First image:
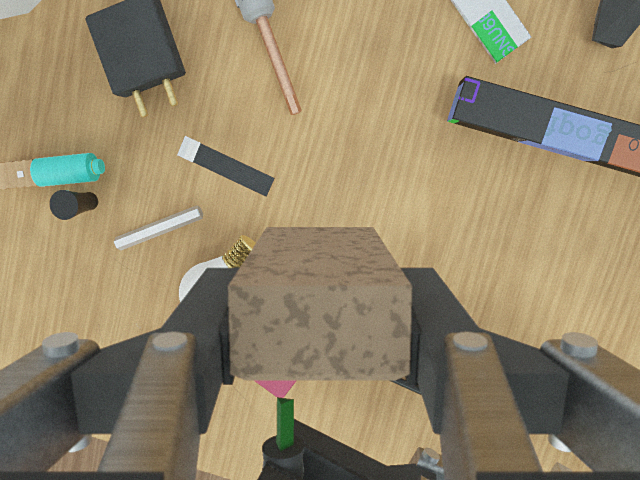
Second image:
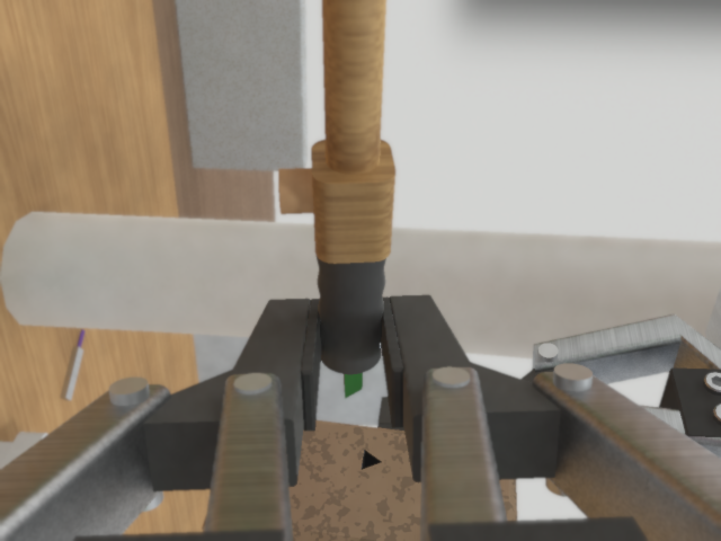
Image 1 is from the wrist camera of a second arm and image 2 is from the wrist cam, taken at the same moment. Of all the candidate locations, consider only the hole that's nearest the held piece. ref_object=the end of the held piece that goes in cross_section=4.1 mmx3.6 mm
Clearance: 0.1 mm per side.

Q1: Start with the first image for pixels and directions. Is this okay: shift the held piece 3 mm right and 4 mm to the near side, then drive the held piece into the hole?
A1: Not yet. Twist the held piece 13° clockwise, as seen from its rear end. Then make that move, and push it straight in.
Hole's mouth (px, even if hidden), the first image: (298, 323)
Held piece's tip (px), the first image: (283, 400)
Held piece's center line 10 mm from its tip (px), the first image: (283, 441)
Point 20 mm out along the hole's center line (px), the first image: (298, 411)
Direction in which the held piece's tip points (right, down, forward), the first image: [0.02, -0.99, -0.15]
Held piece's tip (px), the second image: (350, 390)
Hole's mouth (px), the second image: (369, 460)
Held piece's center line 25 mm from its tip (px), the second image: (351, 300)
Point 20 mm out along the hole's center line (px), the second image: (369, 406)
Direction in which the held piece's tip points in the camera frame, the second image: [-0.02, 0.74, 0.68]
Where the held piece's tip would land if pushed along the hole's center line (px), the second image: (352, 443)
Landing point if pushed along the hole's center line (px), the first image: (283, 316)
